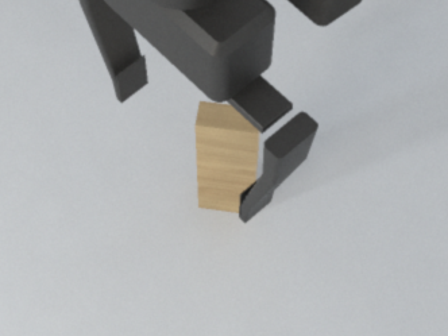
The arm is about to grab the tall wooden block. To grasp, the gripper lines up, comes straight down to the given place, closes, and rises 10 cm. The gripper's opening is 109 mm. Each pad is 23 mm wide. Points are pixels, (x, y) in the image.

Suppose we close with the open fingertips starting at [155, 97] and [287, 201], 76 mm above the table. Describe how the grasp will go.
It's held firmly, and lifts cleanly.
